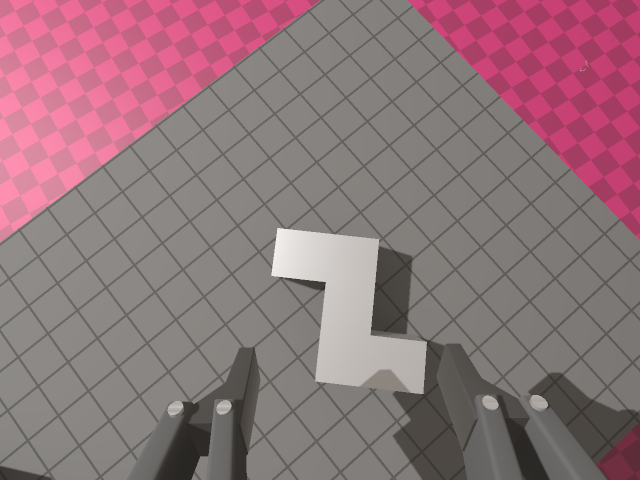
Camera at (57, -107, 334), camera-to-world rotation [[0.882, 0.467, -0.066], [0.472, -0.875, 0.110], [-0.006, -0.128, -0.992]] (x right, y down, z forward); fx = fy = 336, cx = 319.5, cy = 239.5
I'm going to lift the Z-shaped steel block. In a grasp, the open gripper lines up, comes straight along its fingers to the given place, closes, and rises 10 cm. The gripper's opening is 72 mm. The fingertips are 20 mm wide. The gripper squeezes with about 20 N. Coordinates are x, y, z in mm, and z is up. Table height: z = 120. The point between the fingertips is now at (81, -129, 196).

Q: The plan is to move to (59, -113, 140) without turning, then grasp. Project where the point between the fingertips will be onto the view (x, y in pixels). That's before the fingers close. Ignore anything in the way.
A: (319, 293)

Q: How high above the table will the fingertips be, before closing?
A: 20 mm

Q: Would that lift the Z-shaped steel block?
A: Yes.

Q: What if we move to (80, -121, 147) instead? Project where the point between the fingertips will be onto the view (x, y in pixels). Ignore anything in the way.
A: (346, 325)

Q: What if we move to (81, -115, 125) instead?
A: (350, 314)
